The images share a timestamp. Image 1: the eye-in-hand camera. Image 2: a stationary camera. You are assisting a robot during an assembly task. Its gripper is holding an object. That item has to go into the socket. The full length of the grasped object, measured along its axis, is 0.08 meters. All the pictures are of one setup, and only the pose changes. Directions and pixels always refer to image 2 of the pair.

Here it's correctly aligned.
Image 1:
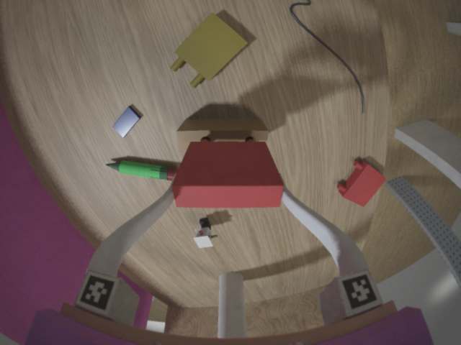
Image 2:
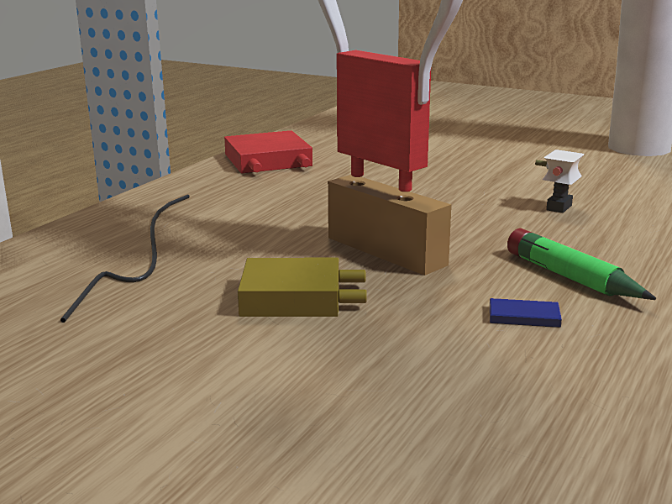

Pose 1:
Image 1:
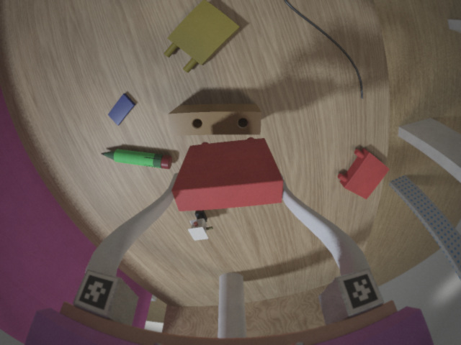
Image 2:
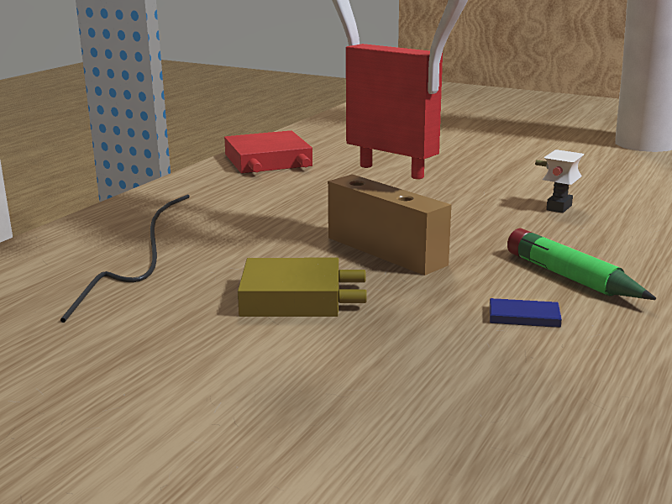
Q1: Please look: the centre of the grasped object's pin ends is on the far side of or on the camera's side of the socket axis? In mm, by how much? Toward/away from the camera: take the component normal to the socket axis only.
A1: 17.9 mm to the far side

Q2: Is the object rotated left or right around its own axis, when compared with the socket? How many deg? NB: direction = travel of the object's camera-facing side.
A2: 6 deg right

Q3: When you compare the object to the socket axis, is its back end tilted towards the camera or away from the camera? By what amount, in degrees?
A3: 1 deg away

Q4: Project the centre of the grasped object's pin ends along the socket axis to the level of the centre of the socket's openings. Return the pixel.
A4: [391, 182]

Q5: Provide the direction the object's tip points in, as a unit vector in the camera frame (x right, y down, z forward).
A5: [0.01, 0.93, 0.36]

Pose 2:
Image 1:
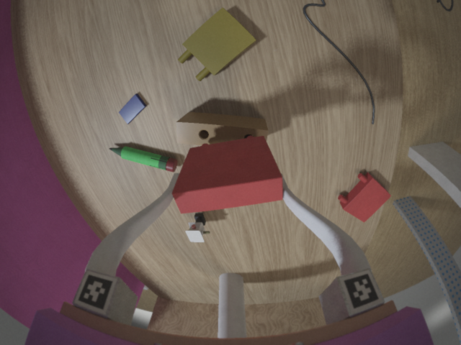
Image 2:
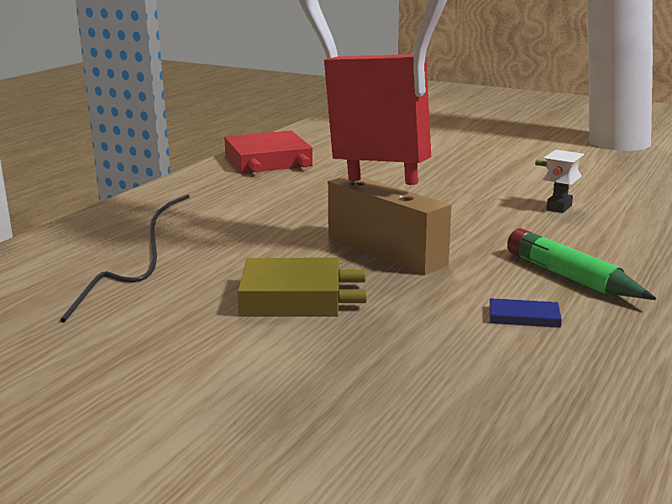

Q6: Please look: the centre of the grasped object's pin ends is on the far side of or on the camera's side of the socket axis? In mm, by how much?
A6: 5.0 mm to the far side

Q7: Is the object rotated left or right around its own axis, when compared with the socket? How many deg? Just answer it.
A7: 14 deg right

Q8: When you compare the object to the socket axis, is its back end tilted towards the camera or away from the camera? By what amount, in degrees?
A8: 4 deg away

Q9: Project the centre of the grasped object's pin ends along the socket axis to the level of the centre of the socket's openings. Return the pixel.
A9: [382, 188]

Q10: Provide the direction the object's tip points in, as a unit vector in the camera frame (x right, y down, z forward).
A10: [0.08, 0.95, 0.31]

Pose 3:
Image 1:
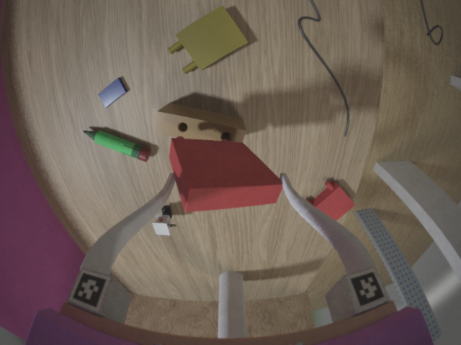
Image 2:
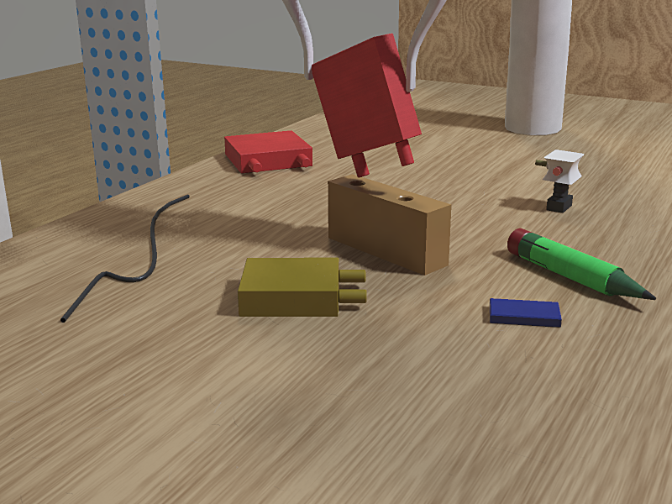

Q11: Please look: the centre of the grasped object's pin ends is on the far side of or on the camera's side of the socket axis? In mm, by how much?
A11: 3.9 mm to the far side

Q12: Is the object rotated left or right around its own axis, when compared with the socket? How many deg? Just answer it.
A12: 0 deg

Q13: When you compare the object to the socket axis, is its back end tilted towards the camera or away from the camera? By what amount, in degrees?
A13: 15 deg away

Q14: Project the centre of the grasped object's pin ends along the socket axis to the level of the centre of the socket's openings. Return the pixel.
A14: [385, 188]

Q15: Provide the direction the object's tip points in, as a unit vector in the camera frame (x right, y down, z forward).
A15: [0.29, 0.95, 0.11]
